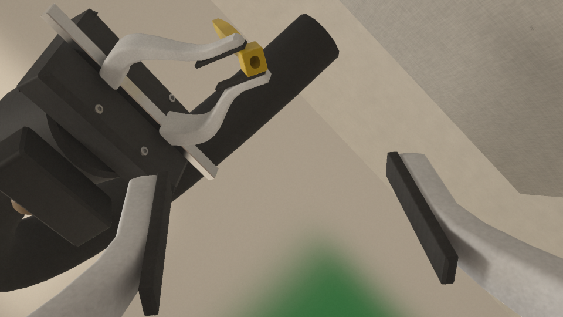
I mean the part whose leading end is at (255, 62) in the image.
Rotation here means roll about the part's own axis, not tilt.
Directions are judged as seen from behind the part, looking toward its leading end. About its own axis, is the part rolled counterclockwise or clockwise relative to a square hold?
Counterclockwise

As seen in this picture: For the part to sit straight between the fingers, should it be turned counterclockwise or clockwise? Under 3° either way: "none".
Counterclockwise

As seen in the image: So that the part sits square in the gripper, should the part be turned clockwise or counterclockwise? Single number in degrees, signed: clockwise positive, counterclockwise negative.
-22
